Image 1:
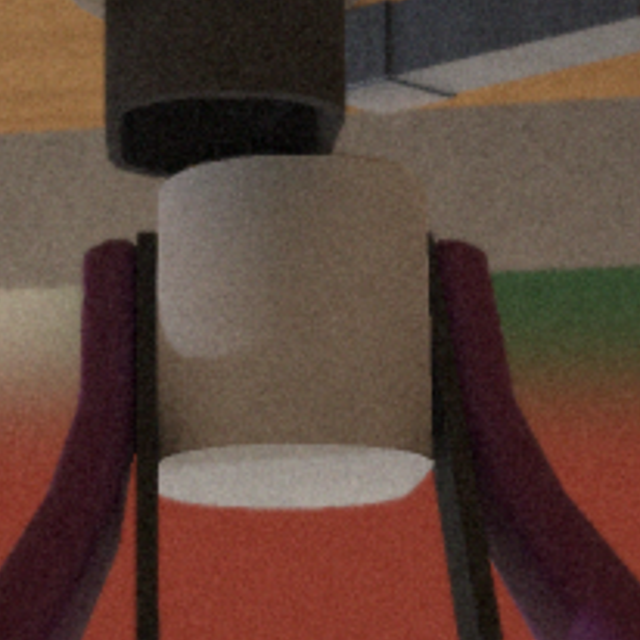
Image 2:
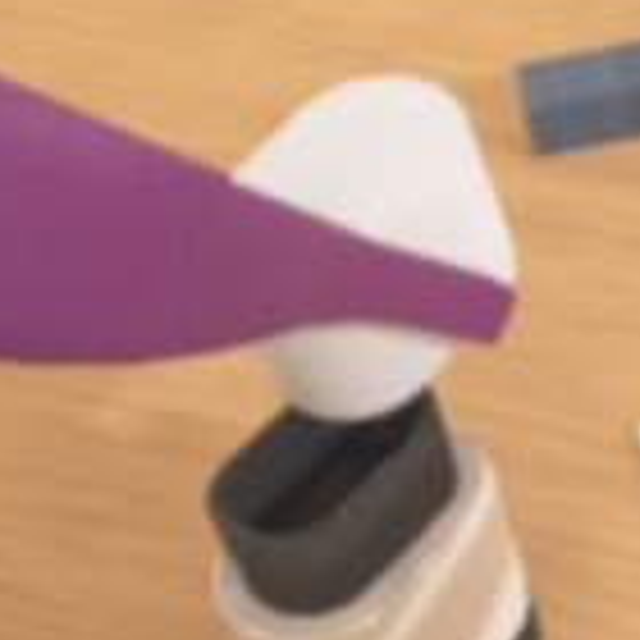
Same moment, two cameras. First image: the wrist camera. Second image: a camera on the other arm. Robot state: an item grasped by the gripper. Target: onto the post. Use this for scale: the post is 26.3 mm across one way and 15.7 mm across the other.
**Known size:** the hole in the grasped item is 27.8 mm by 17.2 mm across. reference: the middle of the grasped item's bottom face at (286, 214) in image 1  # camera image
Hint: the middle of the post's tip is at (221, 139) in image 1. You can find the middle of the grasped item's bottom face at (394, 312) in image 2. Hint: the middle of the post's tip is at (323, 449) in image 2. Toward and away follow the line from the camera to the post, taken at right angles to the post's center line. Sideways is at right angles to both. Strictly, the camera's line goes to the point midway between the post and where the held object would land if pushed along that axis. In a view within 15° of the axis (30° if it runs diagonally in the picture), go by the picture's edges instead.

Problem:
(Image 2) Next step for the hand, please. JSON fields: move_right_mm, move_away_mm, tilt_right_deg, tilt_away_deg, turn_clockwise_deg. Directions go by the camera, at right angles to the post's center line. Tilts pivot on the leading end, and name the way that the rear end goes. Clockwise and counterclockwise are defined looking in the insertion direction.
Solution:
{"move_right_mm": -11.8, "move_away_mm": -14.6, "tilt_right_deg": 5, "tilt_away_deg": 4, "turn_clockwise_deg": 0}
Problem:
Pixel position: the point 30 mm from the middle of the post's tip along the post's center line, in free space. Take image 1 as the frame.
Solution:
(223, 583)
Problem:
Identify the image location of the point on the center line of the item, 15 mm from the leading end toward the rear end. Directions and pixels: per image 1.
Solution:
(287, 404)
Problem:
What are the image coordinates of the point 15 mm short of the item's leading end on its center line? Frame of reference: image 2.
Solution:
(350, 217)
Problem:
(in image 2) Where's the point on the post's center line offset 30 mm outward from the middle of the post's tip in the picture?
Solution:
(232, 231)
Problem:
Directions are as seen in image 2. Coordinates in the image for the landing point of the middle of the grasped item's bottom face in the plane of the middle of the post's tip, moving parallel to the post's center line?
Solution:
(398, 323)
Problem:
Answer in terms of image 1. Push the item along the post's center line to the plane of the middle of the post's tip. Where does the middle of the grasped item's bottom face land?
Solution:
(286, 192)
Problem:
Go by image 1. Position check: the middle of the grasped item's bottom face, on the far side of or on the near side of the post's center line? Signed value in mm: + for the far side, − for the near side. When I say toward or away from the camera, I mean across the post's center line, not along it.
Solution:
18.2
